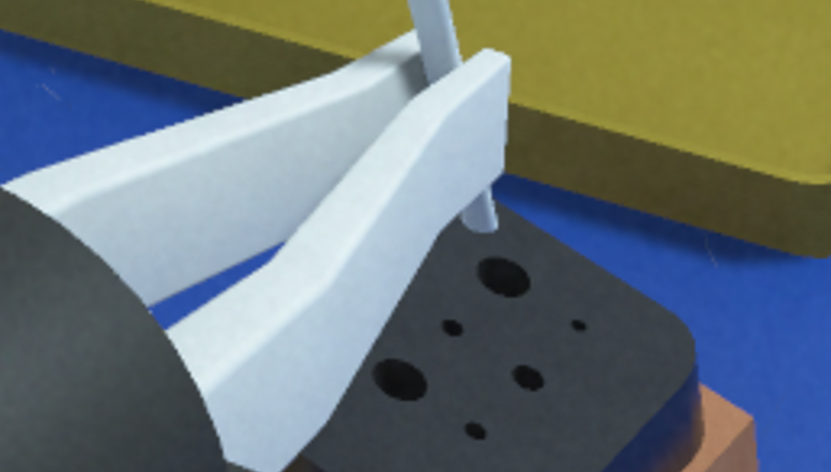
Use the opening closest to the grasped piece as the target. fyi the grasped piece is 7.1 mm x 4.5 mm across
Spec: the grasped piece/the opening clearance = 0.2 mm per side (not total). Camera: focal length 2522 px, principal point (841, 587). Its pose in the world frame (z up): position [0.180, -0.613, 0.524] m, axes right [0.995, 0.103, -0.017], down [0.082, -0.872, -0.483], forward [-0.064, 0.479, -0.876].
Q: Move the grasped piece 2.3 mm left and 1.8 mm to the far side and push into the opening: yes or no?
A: No. That move goes the wrong way. Turn the grasped piece 13° clockwise, as seen from its top. Move the grasped piece 2.3 mm right and 1.8 mm to the far side. Then guide it straight in.
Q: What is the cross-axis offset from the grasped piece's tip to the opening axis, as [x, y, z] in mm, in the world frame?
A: [1.5, 2.5, 0.0]
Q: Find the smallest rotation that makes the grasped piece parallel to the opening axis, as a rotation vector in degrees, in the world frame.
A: [0, 0, 0]
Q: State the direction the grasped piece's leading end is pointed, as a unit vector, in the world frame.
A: [0.00, 0.00, -1.00]
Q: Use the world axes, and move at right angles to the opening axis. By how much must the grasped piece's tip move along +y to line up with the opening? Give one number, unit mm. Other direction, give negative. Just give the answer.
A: 2.5
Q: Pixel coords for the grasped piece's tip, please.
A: (479, 221)
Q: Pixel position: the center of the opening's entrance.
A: (527, 377)
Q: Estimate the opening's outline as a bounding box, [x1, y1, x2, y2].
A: [511, 365, 544, 390]
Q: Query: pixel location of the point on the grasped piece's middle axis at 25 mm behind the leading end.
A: (458, 132)
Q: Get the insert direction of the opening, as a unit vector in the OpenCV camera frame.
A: [0.02, 0.48, 0.88]
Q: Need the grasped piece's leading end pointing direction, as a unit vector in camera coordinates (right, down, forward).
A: [0.02, 0.48, 0.88]
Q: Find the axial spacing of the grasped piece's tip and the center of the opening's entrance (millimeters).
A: 54.3
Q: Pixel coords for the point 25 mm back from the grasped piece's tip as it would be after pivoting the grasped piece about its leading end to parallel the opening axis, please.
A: (458, 132)
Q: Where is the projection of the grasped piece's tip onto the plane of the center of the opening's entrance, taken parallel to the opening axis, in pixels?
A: (518, 387)
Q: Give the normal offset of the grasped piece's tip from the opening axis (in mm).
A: 2.9
